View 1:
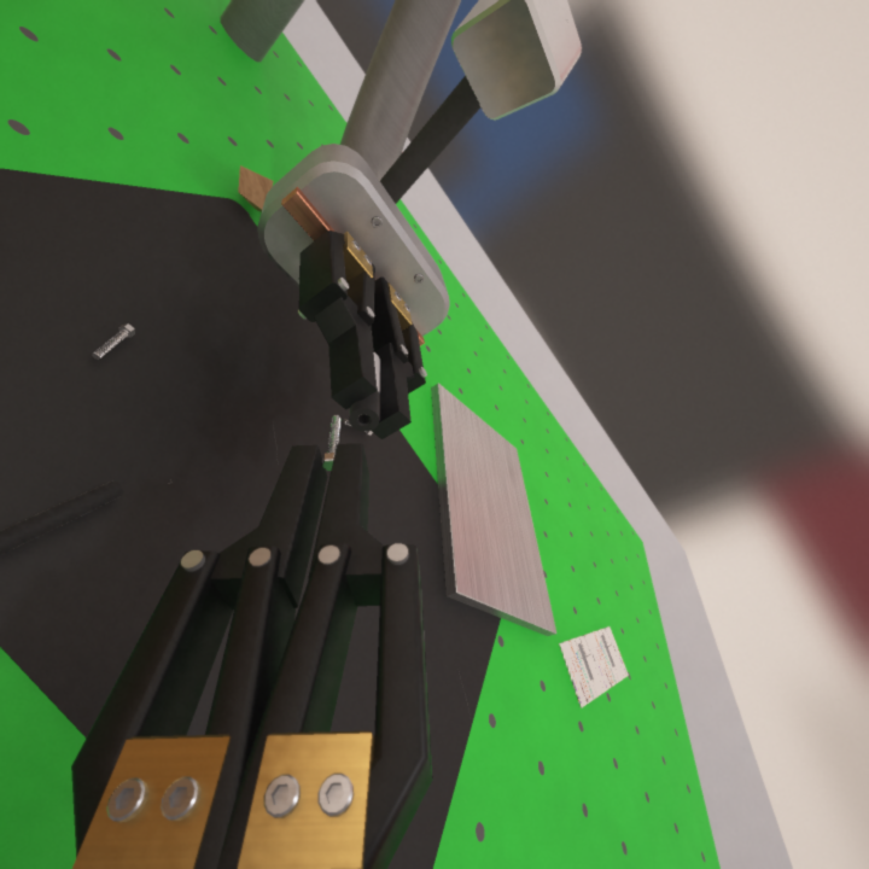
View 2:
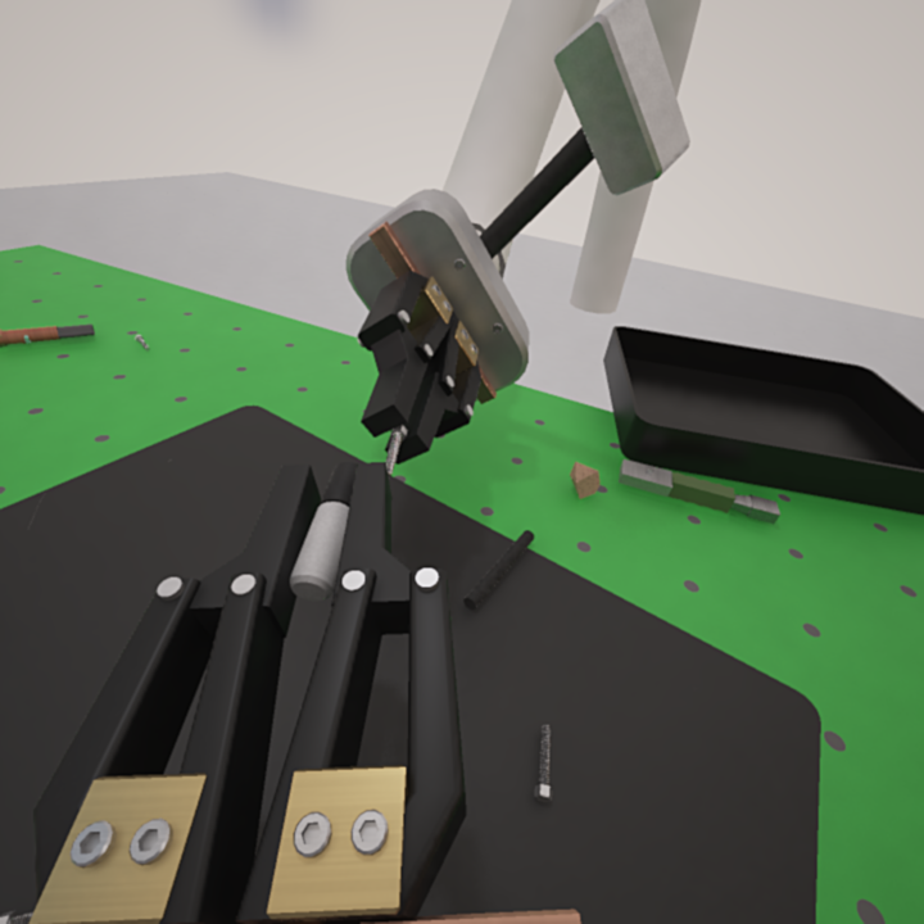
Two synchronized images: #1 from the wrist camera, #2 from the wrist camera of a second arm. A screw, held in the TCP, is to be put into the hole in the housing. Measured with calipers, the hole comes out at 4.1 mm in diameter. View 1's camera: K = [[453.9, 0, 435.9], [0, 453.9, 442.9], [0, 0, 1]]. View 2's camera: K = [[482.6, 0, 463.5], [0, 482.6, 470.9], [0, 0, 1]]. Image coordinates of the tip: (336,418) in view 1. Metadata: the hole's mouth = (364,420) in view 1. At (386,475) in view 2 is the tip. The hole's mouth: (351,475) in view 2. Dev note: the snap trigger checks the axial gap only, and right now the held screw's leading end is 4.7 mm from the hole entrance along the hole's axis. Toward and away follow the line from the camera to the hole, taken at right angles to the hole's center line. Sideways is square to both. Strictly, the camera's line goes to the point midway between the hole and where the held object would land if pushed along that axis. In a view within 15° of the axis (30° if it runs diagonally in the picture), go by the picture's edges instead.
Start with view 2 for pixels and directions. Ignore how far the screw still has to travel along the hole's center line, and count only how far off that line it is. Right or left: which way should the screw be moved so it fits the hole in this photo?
left
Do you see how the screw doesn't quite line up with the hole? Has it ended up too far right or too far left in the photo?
It's ended up too far right.
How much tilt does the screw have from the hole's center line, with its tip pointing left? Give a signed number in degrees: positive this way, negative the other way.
0
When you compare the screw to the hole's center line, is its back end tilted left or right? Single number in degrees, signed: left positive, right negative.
0
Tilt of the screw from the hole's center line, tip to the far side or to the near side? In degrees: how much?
0 degrees
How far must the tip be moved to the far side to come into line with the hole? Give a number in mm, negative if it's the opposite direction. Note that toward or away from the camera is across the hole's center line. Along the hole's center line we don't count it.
-1
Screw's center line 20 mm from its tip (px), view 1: (331,461)
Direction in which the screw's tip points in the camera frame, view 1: [-0.09, -0.67, 0.74]
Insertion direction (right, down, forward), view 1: [-0.09, -0.67, 0.74]
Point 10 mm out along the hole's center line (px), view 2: (359,452)
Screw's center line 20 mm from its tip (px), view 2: (398,433)
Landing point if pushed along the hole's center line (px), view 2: (383,486)
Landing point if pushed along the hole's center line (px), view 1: (337,409)
